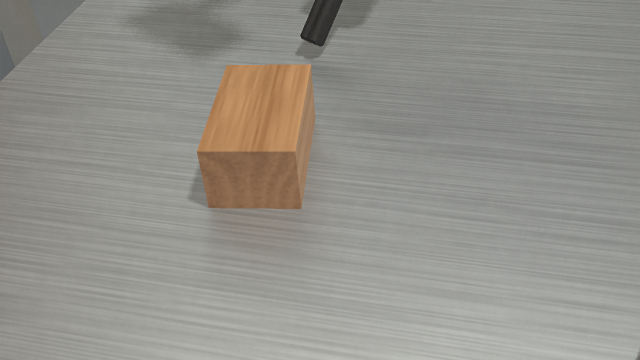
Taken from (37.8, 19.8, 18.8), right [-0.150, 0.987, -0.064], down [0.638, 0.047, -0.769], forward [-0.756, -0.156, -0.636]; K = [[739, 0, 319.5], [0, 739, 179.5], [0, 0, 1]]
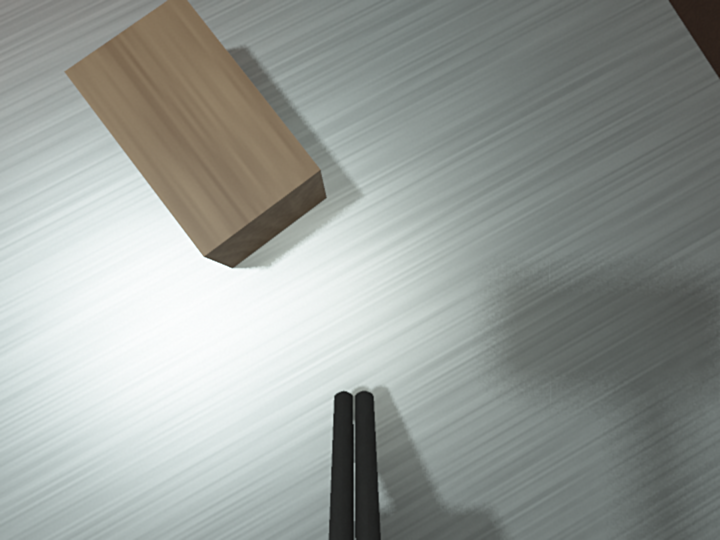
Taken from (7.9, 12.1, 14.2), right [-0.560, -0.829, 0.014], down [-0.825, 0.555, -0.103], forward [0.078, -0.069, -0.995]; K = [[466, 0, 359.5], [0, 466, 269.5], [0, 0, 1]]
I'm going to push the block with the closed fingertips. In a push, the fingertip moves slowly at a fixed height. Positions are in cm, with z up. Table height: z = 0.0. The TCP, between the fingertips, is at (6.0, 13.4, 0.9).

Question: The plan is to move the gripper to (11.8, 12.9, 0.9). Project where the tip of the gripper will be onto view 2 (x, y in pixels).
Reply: (254, 221)

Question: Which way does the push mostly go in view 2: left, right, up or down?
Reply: up

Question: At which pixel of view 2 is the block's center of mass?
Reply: (208, 141)

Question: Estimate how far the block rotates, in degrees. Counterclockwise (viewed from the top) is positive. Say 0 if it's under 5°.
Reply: 0

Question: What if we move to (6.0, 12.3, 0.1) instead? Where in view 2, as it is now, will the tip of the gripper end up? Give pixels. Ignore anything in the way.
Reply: (383, 374)

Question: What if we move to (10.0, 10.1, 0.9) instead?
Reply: (370, 219)
